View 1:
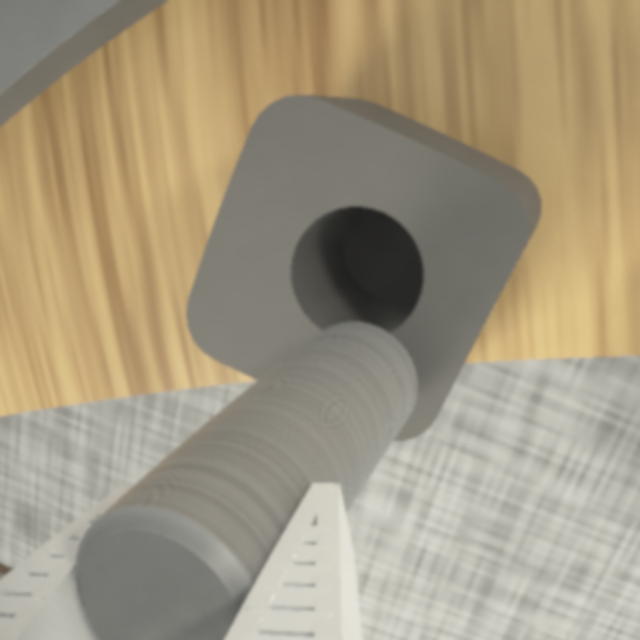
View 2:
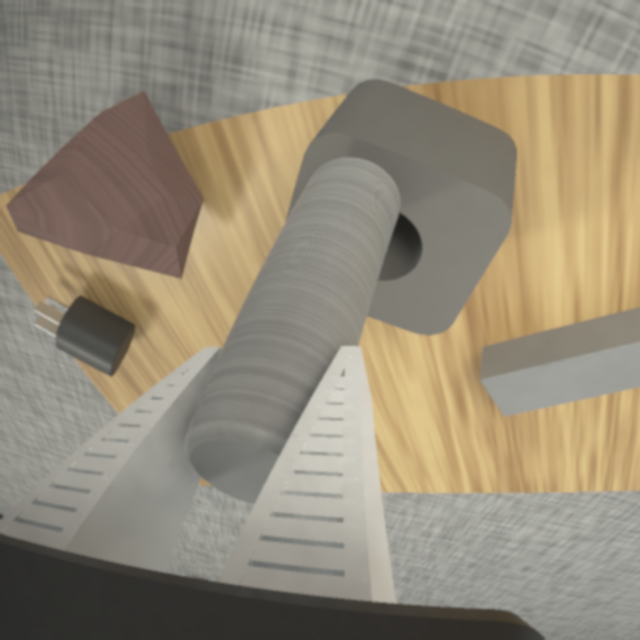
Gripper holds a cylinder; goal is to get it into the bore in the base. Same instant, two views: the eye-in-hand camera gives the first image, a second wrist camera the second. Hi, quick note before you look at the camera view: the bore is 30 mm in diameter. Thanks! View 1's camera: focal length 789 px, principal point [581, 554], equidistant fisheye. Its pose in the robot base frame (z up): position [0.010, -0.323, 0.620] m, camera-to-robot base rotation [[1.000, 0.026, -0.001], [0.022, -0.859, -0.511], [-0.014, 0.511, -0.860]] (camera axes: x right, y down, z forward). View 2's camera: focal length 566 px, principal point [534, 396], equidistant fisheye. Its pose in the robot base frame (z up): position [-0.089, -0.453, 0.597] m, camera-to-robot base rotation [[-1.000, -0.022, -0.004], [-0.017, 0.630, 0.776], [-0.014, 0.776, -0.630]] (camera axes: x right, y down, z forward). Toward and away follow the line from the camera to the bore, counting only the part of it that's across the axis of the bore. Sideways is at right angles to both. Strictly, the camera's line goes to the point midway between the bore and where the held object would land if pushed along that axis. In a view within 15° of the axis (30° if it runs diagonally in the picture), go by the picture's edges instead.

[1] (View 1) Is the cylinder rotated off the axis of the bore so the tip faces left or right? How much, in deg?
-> right, 1°
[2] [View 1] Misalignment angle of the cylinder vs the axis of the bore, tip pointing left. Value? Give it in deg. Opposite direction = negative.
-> -1
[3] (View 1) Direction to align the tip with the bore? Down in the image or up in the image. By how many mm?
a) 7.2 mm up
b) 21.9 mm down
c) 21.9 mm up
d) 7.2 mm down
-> c
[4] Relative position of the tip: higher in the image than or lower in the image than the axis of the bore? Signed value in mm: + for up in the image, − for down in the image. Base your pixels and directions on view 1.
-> -21.9
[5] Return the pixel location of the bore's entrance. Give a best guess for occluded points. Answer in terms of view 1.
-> [355, 274]
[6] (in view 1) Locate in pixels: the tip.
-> [358, 380]
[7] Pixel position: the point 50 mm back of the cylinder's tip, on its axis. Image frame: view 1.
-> [271, 477]
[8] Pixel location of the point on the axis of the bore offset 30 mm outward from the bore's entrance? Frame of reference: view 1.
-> [309, 306]
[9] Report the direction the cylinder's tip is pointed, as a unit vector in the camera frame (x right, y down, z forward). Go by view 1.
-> [0.03, -0.50, 0.87]
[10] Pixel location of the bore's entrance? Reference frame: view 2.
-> [375, 244]
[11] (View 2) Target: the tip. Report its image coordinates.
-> [354, 195]
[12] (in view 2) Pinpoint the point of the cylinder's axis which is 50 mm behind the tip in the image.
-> [302, 319]
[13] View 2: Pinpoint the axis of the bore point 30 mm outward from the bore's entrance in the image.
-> [352, 308]
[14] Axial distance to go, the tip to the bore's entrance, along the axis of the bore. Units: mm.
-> 6.8 mm
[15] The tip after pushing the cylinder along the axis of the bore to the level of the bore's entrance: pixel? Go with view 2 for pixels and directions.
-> [360, 183]
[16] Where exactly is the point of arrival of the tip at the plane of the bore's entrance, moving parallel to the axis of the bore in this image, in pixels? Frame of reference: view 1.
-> [366, 371]
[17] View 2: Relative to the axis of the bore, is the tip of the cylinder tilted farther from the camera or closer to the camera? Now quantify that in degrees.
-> 0°
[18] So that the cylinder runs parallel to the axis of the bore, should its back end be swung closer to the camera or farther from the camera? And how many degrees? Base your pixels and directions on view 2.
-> 0°
